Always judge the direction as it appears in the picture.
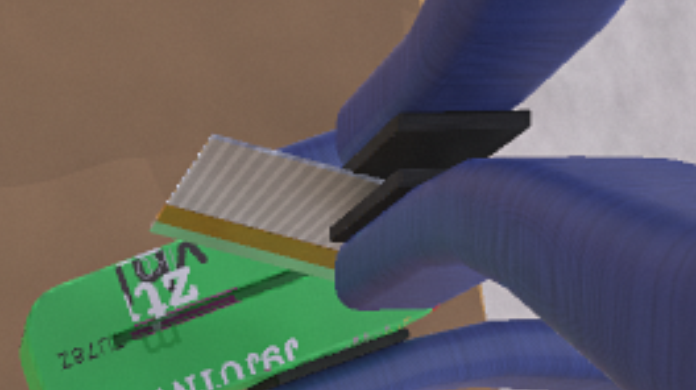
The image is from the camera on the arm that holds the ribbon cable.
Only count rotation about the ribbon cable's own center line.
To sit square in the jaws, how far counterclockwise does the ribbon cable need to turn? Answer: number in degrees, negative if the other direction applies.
16
